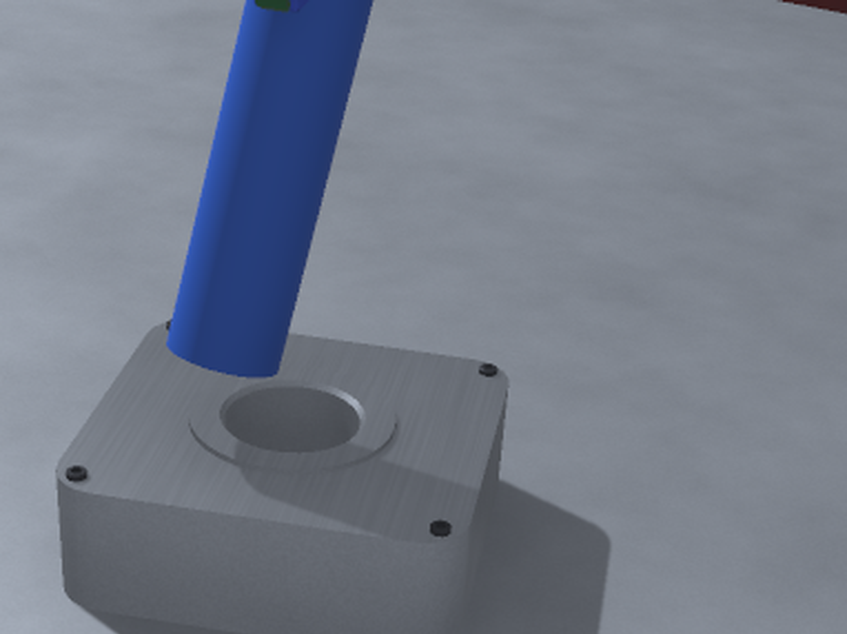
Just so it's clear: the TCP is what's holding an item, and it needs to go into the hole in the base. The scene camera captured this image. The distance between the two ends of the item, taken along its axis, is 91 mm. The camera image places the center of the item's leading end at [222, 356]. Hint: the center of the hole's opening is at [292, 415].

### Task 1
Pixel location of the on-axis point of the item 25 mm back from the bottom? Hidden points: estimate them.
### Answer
[250, 243]
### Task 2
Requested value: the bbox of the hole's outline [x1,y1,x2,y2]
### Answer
[225, 382, 360, 449]
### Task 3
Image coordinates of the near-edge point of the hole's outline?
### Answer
[293, 450]
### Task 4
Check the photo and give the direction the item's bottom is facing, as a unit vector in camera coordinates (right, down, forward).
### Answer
[-0.27, 0.90, 0.33]
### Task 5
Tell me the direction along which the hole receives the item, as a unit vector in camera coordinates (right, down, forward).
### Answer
[-0.08, 0.83, 0.55]
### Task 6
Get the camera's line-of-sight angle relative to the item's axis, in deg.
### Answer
74
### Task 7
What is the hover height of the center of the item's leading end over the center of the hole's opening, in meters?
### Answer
0.0165
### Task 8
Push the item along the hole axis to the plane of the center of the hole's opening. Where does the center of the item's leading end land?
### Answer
[222, 423]
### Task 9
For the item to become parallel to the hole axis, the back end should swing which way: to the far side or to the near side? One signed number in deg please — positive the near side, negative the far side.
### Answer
+12
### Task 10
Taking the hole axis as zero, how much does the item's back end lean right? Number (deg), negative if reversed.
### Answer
+13
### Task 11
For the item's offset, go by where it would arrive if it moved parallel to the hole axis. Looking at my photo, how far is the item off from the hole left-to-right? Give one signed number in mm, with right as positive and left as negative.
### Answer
-15.2 mm
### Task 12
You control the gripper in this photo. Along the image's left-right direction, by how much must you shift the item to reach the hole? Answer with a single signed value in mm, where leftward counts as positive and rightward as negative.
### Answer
-15.2 mm
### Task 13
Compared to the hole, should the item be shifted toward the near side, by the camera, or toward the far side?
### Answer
Toward the far side, 4.5 mm.
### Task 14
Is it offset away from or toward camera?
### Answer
Toward
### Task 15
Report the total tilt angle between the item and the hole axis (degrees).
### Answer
18
